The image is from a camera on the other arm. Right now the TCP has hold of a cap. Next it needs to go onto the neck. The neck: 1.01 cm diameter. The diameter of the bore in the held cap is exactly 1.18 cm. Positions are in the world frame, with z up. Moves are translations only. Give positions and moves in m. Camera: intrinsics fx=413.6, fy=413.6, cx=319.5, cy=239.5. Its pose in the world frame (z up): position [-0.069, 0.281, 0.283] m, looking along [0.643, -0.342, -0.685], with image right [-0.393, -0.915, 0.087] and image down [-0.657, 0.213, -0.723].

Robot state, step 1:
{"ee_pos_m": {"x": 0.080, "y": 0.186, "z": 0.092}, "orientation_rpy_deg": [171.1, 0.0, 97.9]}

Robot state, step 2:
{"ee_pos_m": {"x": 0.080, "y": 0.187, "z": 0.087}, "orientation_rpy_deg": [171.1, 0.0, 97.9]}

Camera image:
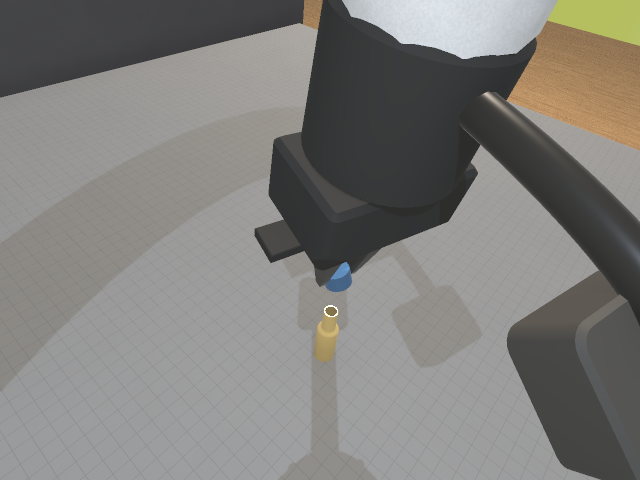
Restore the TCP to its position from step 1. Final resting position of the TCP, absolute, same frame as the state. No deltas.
{"x": 0.080, "y": 0.186, "z": 0.092}
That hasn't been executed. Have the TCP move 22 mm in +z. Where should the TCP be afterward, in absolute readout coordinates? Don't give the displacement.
{"x": 0.080, "y": 0.187, "z": 0.109}
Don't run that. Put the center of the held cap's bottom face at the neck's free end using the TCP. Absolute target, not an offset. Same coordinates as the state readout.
{"x": 0.081, "y": 0.188, "z": 0.056}
